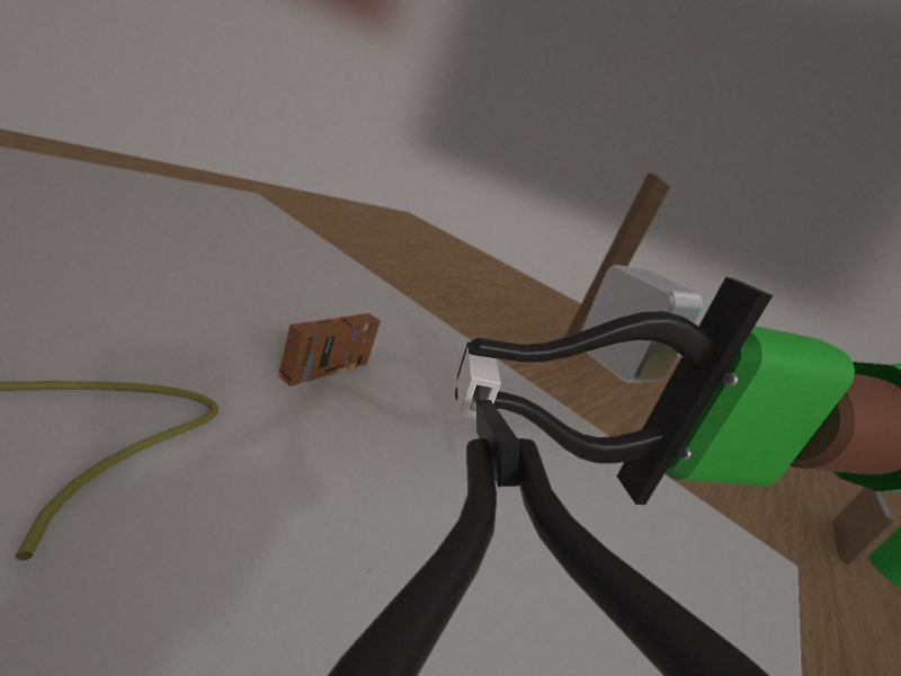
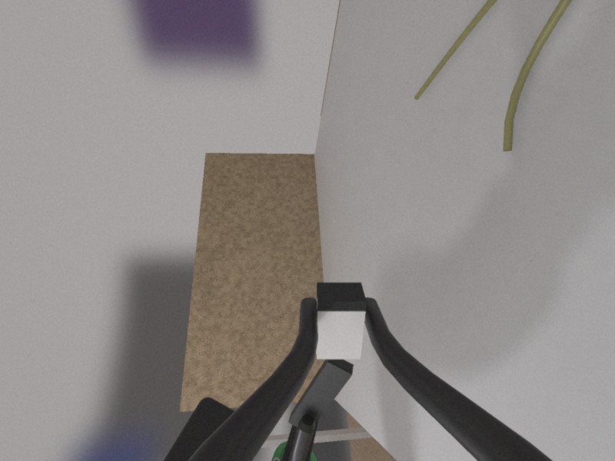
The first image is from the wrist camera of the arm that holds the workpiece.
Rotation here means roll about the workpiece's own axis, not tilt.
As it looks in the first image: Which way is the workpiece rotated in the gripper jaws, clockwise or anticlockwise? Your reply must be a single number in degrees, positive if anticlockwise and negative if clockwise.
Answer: 0

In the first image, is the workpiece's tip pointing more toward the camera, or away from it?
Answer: away
